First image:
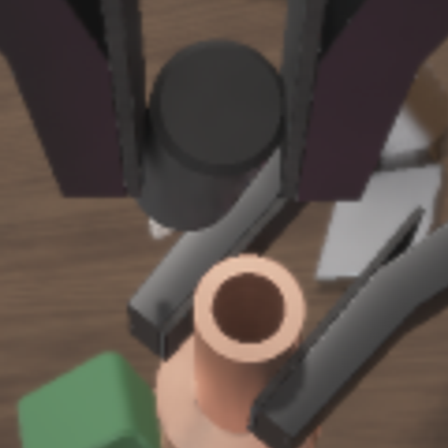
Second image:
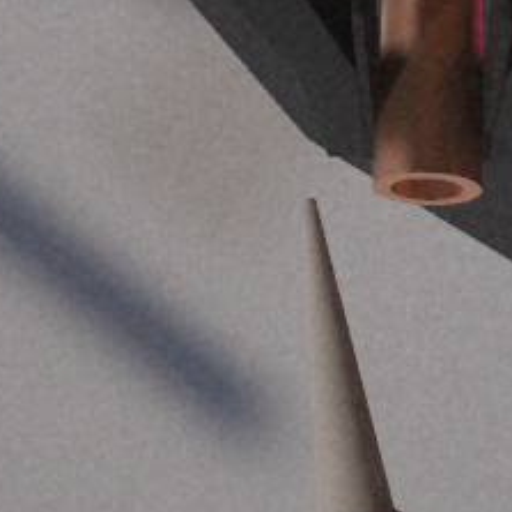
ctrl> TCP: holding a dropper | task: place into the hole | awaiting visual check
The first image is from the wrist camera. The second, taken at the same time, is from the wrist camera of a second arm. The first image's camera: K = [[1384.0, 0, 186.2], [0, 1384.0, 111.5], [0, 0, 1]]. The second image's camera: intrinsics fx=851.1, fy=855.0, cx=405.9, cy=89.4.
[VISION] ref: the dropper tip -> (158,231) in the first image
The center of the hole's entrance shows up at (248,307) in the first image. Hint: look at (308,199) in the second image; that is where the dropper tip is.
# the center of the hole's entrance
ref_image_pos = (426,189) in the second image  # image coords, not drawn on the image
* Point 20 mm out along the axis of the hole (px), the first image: (252,262)
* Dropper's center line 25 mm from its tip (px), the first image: (172,204)
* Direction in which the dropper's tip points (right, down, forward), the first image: [-0.09, 0.23, 0.97]
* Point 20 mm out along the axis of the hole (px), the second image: (422,324)
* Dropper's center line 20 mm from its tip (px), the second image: (329,334)
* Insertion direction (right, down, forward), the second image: [0.04, -0.92, 0.40]
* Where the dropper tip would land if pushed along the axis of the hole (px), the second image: (309,185)
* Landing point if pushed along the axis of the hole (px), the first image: (159,236)
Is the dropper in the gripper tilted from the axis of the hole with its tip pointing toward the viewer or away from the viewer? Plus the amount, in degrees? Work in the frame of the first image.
13° away
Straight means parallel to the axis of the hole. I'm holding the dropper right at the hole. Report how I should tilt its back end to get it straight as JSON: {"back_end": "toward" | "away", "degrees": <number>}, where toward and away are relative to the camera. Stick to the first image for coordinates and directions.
{"back_end": "away", "degrees": 13}
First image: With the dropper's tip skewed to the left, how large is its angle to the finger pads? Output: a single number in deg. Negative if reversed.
6
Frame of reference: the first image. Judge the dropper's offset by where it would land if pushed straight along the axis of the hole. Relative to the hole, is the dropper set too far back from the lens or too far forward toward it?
Too far back from the lens, 11.5 mm.
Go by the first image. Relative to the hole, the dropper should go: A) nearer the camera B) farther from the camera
A
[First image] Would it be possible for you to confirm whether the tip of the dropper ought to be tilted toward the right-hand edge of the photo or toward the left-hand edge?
It ought to be tilted toward the right-hand edge.
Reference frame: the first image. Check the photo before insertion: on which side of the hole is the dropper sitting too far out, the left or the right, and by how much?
The left, 13.7 mm
